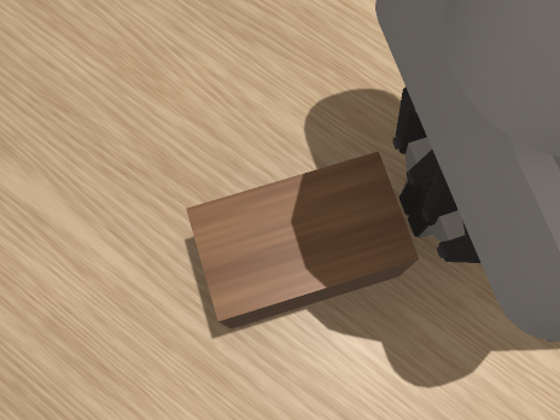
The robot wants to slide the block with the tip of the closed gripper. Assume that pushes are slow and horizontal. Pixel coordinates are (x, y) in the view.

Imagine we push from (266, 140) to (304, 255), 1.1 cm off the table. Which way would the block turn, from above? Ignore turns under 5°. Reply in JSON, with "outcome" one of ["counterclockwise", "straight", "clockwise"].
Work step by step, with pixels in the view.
In the view, it goes mostly down.
The center of mass is at (301, 245).
The push's line passes through the center of mass.
Pushing down, through the center of mass, slides it with almost no turn.
Answer: {"outcome": "straight"}
